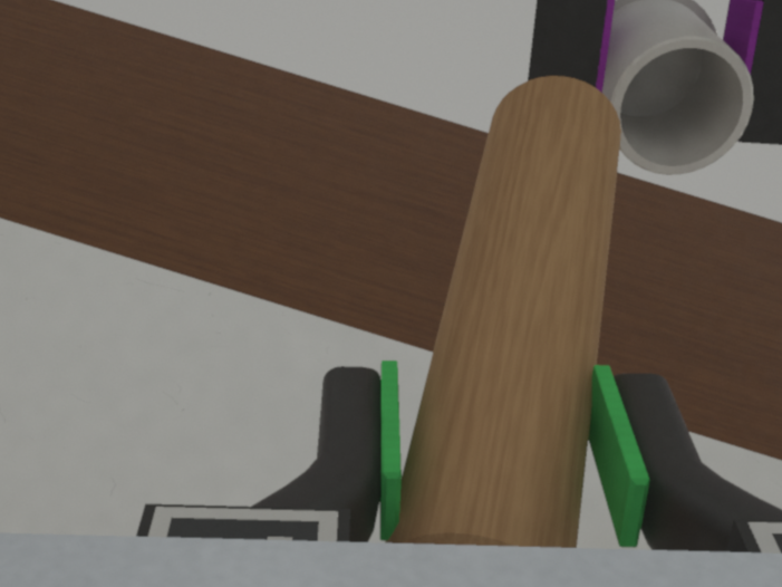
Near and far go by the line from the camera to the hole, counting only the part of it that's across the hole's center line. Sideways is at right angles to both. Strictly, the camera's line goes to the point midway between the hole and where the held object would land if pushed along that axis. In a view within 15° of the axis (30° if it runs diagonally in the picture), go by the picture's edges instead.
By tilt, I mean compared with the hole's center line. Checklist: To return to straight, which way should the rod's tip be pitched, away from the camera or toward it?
The tip should be pitched 5.5° away from the camera.
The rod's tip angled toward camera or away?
toward
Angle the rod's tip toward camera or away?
away
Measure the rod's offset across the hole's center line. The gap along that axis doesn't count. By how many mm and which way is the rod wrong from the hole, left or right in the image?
17.3 mm left
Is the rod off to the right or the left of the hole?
It's off to the left.
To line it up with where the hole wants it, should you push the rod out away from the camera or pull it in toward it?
Push out
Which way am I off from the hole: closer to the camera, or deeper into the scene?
Closer to the camera.
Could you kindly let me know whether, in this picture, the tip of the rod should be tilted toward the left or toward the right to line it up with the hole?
The tip should be tilted toward the left.
